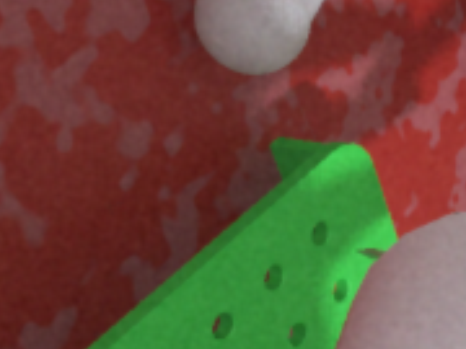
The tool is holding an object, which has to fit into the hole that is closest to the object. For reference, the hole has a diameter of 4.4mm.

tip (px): (356, 250)
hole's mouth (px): (321, 234)
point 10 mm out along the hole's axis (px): (365, 242)
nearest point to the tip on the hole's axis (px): (351, 240)
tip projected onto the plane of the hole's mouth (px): (326, 244)
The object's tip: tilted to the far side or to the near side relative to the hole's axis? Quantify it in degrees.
Unclear from this view: somewhere between 36° to the near side and 12° to the far side. A closer look or another angle would help.
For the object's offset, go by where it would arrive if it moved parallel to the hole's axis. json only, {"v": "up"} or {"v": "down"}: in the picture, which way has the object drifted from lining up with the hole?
{"v": "down"}
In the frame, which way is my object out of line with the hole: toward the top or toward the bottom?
bottom
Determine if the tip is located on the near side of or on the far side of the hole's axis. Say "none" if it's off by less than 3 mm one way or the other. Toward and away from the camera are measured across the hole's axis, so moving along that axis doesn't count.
none
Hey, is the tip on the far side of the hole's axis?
yes
